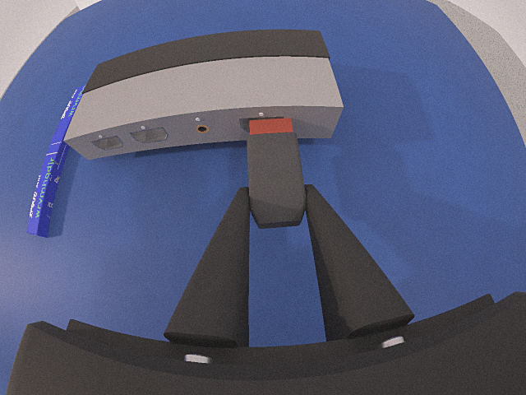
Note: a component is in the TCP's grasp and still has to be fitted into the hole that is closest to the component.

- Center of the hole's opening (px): (261, 124)
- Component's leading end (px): (270, 125)
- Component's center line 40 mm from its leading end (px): (277, 205)
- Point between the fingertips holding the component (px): (276, 190)
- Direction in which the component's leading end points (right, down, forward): [-0.08, -0.95, 0.30]
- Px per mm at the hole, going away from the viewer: 1.2
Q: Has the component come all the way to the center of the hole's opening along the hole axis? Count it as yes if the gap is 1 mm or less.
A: Yes
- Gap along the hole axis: 0.5 mm
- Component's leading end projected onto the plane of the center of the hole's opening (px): (270, 124)
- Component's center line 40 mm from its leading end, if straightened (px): (274, 205)
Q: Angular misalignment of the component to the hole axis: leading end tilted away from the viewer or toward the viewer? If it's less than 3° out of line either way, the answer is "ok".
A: ok
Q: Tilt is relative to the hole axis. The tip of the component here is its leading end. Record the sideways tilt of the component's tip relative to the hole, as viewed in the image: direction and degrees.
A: Left, 2°
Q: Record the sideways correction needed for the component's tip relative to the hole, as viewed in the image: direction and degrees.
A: Right, 2°
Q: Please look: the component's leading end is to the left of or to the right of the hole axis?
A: Right
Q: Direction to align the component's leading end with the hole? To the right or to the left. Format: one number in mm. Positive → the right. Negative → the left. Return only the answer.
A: -3.9
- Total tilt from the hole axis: 2°
